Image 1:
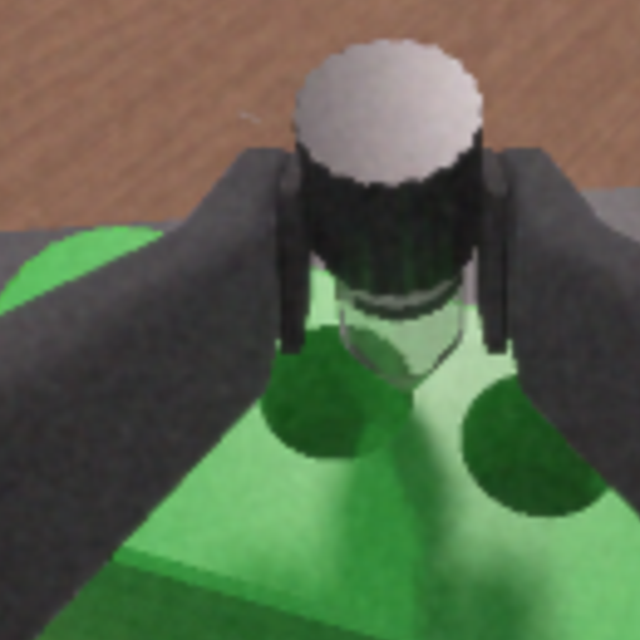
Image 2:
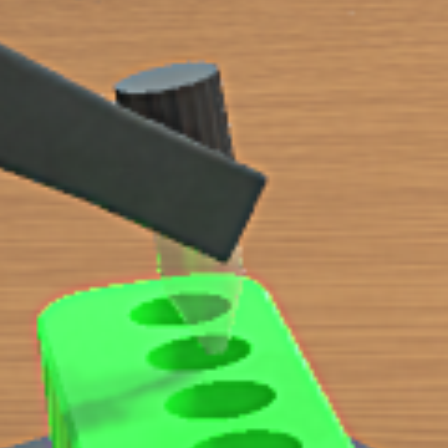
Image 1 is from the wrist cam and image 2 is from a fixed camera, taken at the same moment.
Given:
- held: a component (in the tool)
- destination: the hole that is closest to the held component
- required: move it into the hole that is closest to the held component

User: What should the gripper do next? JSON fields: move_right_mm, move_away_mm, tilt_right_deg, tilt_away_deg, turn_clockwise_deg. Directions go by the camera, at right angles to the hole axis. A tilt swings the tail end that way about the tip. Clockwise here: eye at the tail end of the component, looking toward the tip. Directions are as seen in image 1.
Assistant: {"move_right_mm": -6.9, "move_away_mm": 0.4, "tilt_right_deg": 3, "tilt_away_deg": 3, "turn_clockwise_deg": 0}
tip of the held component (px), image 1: (407, 378)
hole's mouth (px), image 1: (336, 389)
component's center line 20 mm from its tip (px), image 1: (398, 259)
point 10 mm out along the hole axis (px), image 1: (333, 329)
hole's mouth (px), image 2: (199, 352)
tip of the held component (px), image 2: (216, 350)
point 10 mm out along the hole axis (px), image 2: (192, 287)
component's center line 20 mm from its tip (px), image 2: (191, 216)
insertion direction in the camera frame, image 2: [0.13, 0.92, 0.37]
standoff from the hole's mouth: 2 mm
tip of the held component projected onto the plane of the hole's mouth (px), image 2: (217, 366)
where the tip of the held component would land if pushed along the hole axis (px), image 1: (406, 391)
